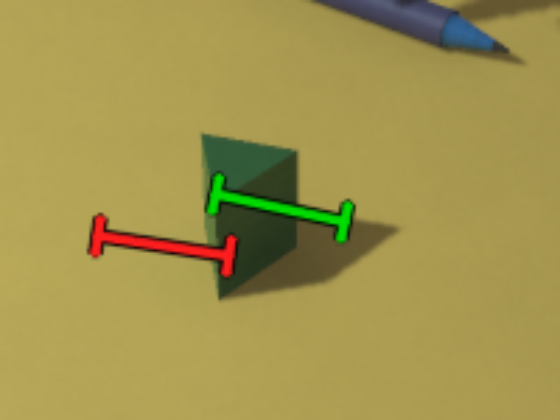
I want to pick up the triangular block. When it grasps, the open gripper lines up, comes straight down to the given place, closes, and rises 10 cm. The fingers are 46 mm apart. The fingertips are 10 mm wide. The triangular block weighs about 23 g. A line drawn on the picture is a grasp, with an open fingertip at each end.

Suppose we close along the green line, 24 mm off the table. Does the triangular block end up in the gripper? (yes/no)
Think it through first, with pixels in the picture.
Open fingertips: (215, 194) and (344, 221)
Way in: a finger hits the triangular block at (206, 160).
Answer: no
